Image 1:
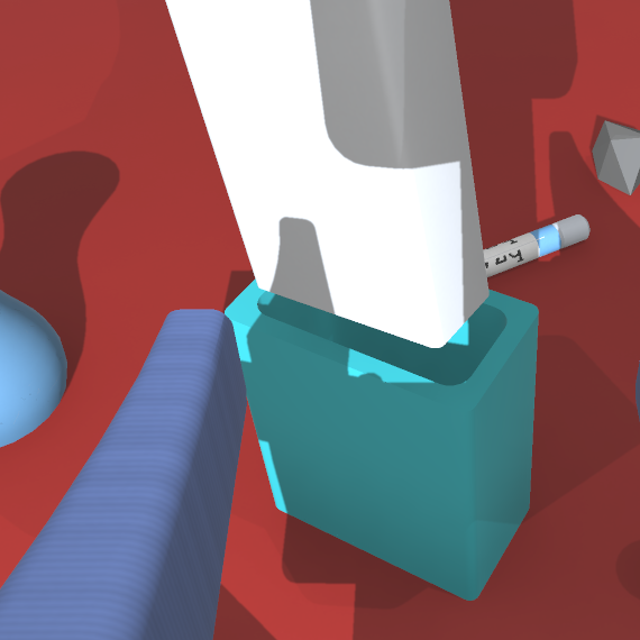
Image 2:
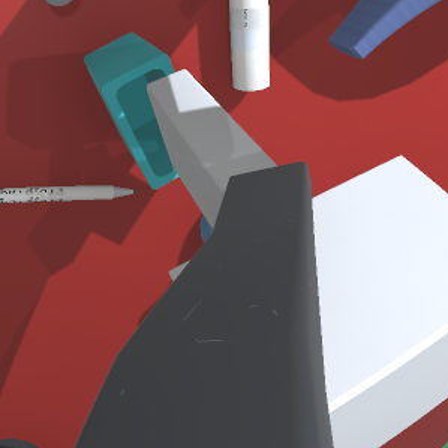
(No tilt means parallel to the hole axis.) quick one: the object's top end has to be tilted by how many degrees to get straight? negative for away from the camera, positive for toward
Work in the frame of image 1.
+6°
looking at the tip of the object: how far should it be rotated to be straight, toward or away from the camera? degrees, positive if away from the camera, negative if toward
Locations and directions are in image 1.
+6°
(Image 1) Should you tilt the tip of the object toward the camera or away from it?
away
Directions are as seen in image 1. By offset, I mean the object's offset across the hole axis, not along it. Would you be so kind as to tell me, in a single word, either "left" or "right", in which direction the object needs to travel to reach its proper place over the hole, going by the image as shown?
right
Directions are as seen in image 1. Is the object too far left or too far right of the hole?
left
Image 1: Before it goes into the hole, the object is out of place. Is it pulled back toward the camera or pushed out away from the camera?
Pulled back
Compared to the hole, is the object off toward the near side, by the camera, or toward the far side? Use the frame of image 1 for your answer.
Toward the near side, 6.8 mm.
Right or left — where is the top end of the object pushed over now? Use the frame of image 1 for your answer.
It is pushed over to the left.
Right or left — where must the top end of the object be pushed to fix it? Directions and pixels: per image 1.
It must be pushed to the right.
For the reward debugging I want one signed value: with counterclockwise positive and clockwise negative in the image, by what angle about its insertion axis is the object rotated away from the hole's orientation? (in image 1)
-4°
